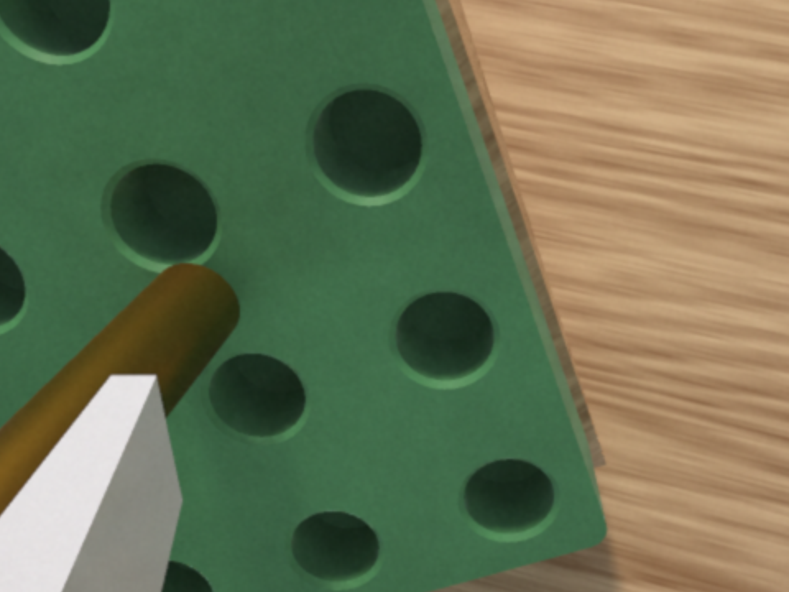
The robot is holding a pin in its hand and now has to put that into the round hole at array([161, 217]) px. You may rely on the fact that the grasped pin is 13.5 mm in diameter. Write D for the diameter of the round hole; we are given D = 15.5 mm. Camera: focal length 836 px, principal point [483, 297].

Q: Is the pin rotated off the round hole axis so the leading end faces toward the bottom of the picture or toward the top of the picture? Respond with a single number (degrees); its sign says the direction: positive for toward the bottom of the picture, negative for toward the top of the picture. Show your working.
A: Leading end at [196, 303]
10 mm back along its center line: [165, 337]
If it were straight, that would be at [174, 331]
The difference has a component of 6.5 px toward the bottom of the picture
At about 6.55 px/mm, that's 6.5 / 6.55 = 1.0 mm
Its tail end leans asin(1.0 / 10) = 6° that way, so its leading end points toward the top of the picture
Answer: -6

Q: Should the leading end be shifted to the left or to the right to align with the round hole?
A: Left

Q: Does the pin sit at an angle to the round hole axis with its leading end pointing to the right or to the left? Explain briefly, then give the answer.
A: Leading end at [196, 303]
10 mm back along its center line: [165, 337]
If it were straight, that would be at [174, 331]
The difference has a component of 10.3 px to the left
At about 7.19 px/mm, that's 10.3 / 7.19 = 1.4 mm
Its tail end leans asin(1.4 / 10) = 8° that way, so its leading end points to the right
Answer: Right

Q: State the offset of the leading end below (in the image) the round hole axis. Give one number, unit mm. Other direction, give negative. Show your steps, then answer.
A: Leading end at [196, 303], round hole at [161, 217]
Gap along the axis ≈ 1.3 mm
Pushed straight in, it lands at [199, 299]
Its miss has a component of 83.0 px toward the bottom of the picture
Scale that way ≈ 6.38 px/mm
Offset = 83.0 / 6.38 = 13.0 mm
Answer: 13.0

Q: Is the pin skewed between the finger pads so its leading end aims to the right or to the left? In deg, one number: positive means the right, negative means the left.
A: 8

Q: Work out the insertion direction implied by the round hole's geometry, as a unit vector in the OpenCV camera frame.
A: [-0.01, -0.39, 0.92]

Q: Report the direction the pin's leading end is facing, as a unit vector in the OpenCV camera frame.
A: [0.13, -0.48, 0.87]
